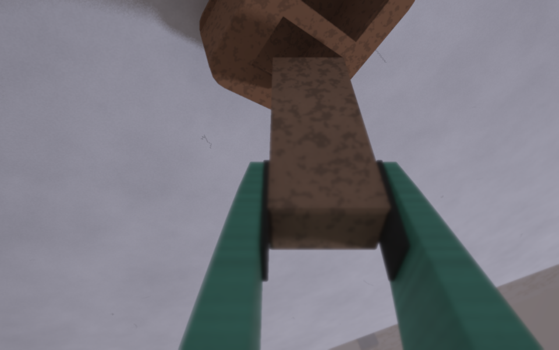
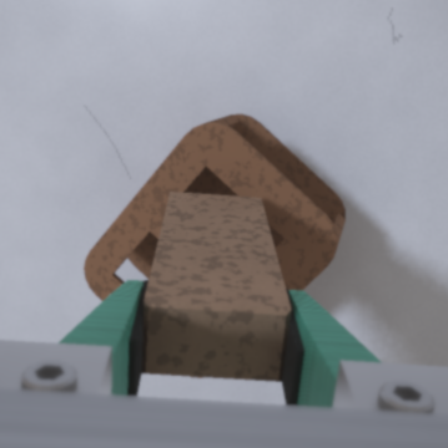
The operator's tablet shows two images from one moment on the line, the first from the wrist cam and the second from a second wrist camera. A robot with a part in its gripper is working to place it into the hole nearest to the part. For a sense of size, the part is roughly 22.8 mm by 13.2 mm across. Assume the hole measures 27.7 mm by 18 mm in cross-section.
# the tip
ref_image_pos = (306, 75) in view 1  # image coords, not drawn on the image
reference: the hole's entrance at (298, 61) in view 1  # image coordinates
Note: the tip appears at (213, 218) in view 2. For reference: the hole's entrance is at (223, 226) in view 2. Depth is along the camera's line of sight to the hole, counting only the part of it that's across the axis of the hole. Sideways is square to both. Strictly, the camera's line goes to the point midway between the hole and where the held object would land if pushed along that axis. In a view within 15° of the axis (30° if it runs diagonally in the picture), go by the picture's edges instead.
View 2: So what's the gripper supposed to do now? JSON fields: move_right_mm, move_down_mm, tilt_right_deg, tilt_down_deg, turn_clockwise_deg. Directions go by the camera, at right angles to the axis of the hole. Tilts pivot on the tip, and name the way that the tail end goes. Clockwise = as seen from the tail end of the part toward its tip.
{"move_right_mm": 1.2, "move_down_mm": 3.0, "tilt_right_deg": -15, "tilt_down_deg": -4, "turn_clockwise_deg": 36}
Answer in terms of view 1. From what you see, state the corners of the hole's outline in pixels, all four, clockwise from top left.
(283, 16), (343, 57), (311, 97), (251, 65)
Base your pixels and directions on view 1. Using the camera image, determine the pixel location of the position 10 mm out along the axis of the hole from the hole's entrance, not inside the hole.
(308, 76)
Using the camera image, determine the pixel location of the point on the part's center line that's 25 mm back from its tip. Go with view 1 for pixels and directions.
(312, 117)
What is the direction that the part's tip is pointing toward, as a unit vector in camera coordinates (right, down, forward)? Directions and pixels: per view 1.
[0.00, -0.69, 0.72]
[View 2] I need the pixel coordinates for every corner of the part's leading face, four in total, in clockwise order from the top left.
(173, 194), (257, 199), (253, 243), (170, 237)
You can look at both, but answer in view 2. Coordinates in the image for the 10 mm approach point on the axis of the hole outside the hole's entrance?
(212, 236)
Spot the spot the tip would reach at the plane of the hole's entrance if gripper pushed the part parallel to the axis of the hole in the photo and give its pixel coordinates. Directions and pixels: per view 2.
(218, 214)
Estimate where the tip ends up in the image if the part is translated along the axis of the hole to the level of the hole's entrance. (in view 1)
(302, 68)
